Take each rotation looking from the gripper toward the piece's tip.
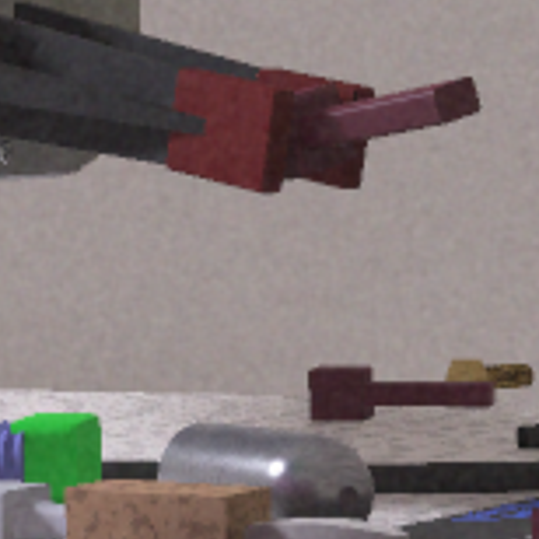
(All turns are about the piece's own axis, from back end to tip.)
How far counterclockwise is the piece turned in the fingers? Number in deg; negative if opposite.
-12
